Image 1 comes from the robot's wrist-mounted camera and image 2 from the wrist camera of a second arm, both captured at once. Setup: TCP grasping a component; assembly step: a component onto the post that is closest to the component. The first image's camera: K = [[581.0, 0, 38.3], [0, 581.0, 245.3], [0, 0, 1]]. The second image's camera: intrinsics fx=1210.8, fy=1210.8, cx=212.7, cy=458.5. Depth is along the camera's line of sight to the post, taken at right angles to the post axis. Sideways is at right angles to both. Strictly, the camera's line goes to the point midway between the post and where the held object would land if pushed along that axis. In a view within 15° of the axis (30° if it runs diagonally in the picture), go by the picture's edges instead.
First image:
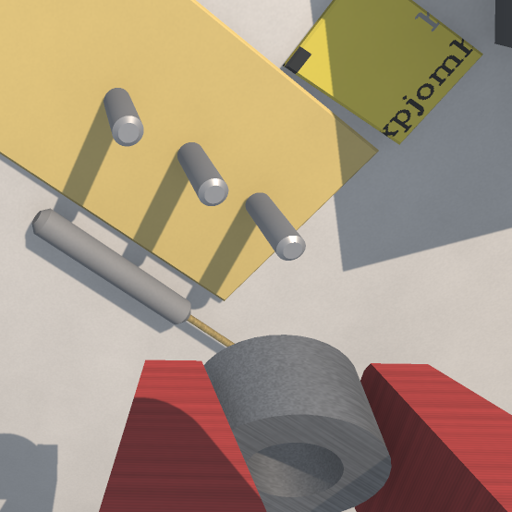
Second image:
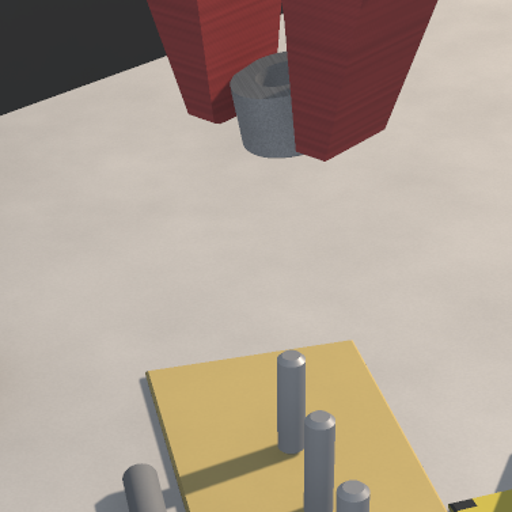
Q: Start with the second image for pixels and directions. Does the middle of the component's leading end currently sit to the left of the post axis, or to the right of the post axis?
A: Left
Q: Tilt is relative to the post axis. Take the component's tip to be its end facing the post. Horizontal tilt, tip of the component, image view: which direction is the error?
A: Right
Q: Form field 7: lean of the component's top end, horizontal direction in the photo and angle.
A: Left, 10°
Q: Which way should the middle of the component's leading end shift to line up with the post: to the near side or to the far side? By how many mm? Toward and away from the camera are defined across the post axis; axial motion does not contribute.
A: 5 mm to the near side
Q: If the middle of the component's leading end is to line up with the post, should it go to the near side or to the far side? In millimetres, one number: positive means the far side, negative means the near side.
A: -5
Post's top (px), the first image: (214, 194)
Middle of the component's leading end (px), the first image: (273, 388)
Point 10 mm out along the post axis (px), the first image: (226, 213)
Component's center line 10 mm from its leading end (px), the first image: (289, 457)
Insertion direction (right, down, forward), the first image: [0.03, -0.47, 0.88]
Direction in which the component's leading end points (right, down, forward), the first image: [0.14, -0.59, 0.80]
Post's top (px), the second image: (320, 416)
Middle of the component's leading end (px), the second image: (294, 132)
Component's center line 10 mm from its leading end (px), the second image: (284, 82)
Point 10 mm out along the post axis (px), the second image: (320, 378)
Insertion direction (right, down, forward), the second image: [0.04, 0.78, 0.63]
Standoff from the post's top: 63 mm
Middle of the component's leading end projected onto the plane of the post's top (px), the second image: (293, 403)
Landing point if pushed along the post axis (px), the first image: (180, 194)
